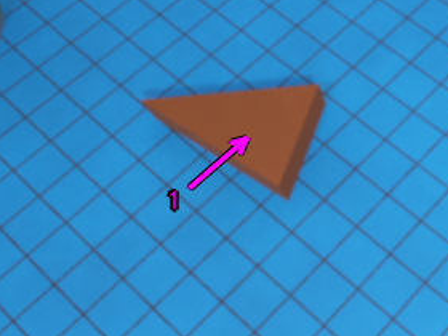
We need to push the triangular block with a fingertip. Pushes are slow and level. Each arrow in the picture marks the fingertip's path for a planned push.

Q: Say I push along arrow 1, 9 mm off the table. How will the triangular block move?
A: It slides along with almost no turn.
